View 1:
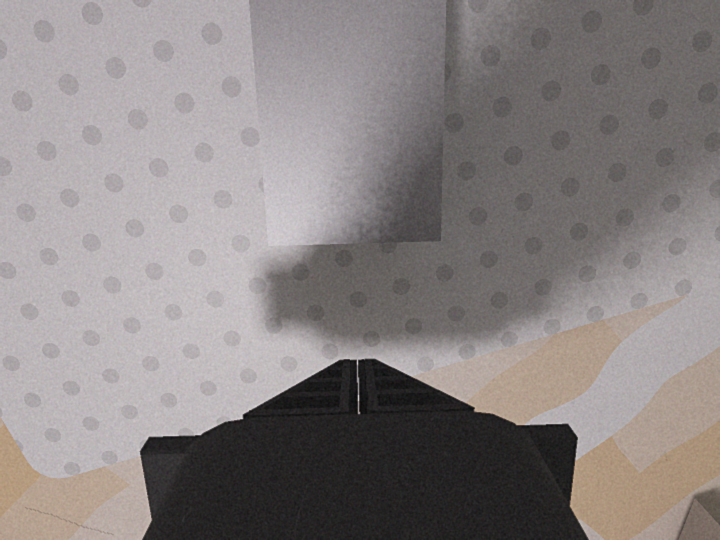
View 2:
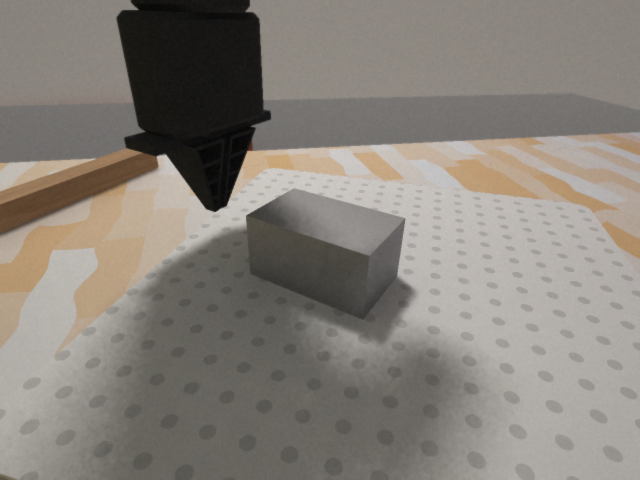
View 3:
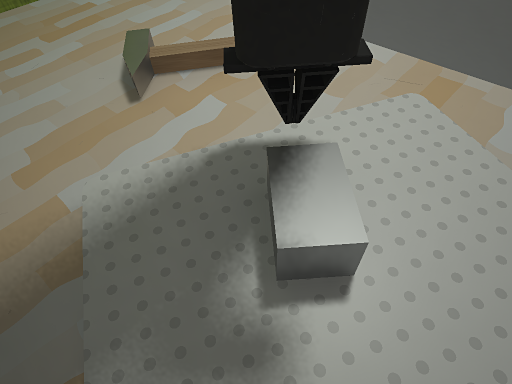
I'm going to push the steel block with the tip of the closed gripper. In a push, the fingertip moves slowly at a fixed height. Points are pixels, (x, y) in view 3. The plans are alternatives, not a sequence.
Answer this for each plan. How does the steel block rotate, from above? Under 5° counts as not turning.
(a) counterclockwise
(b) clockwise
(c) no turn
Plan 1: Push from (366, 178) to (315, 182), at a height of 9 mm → a
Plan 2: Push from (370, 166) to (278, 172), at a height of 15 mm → a
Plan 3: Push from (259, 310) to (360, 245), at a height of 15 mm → a
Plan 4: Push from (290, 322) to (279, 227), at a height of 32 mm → b
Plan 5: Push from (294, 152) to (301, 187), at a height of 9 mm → c
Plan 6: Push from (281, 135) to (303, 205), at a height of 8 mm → c
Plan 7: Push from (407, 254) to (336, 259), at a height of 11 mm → b
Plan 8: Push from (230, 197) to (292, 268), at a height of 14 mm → a
